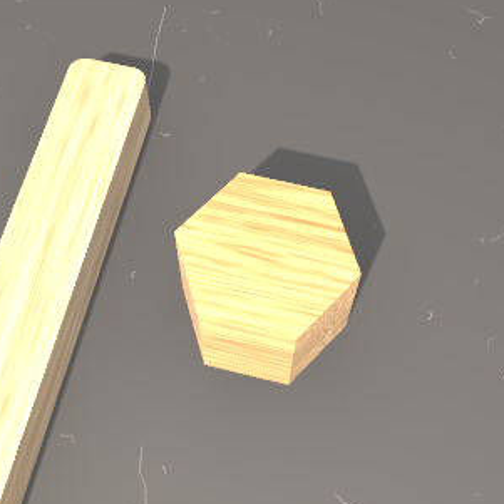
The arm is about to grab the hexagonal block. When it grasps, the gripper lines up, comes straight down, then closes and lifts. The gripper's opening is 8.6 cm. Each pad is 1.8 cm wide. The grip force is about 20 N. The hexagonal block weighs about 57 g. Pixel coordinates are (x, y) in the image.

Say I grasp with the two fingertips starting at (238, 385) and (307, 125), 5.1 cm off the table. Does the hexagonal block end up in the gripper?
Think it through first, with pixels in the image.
Way in: clear.
Between the pads: nothing. They close 0.7 cm short of it.
Answer: No
